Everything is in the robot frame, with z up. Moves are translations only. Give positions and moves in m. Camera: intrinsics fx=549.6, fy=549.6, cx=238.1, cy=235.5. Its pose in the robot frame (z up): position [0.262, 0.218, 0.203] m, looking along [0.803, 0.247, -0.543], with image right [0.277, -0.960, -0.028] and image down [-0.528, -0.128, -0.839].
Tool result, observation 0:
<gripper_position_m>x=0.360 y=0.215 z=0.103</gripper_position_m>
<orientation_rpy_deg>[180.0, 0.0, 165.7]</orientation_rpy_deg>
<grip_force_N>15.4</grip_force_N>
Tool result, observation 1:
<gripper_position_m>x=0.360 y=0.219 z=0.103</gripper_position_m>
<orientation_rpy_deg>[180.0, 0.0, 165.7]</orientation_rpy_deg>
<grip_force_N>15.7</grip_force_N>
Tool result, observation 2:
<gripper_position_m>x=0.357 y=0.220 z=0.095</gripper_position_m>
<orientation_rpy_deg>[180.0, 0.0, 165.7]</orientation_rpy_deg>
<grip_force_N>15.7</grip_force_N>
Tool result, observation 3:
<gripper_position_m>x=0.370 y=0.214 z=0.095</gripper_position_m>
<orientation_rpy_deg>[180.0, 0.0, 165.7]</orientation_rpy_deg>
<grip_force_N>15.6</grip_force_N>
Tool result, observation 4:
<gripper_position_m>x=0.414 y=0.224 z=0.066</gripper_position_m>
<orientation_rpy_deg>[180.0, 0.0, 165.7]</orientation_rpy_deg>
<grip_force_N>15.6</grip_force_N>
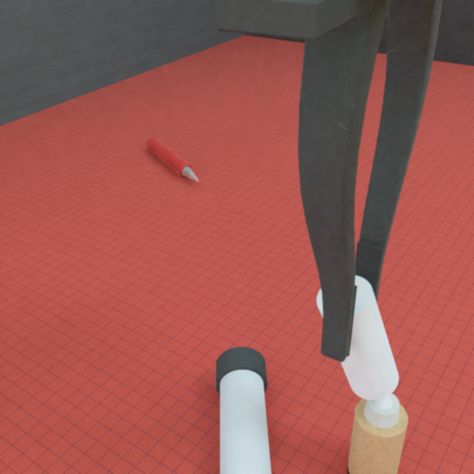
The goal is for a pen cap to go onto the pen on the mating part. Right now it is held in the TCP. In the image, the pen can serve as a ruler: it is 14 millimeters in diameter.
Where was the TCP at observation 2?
x=0.357 y=0.220 z=0.095
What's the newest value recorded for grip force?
15.6 N
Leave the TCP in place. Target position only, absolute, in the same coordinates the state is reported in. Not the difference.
x=0.414 y=0.224 z=0.066
